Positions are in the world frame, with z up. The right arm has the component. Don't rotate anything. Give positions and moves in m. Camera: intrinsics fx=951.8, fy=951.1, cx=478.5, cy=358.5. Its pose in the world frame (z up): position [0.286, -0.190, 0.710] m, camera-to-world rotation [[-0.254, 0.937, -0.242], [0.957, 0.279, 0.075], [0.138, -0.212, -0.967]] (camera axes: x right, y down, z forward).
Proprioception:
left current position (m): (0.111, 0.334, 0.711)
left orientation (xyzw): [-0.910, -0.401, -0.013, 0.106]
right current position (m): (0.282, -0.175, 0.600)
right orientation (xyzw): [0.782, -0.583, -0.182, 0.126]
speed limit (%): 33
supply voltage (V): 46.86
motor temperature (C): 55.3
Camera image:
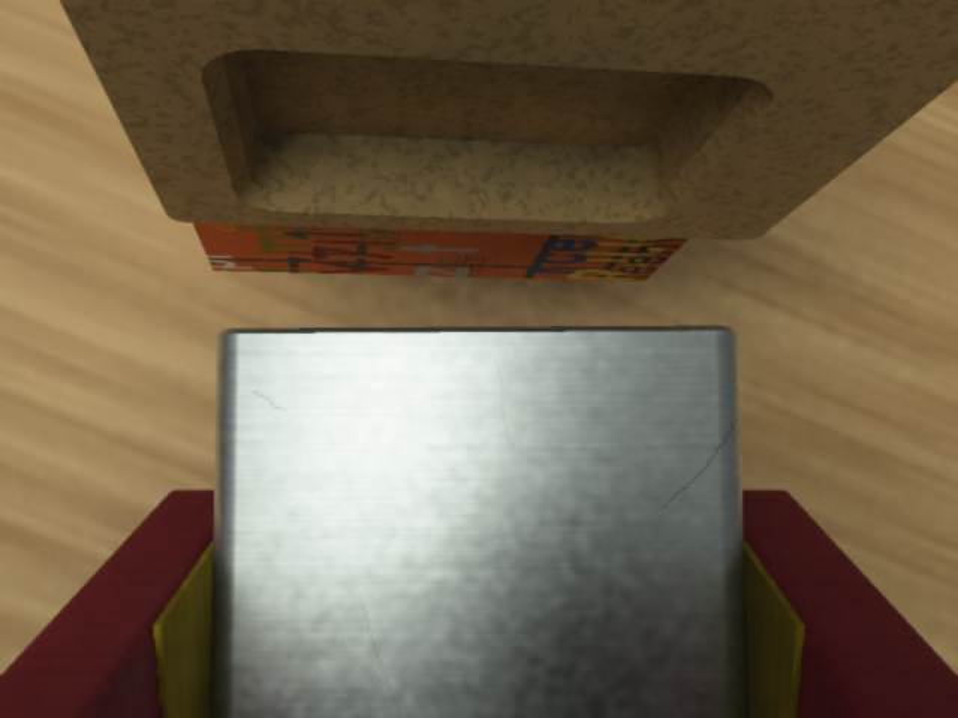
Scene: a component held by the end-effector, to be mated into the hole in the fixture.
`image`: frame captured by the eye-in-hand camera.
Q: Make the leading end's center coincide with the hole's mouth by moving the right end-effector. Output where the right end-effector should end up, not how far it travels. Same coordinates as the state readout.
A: (0.261, -0.181, 0.602)
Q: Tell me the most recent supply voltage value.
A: 46.86 V
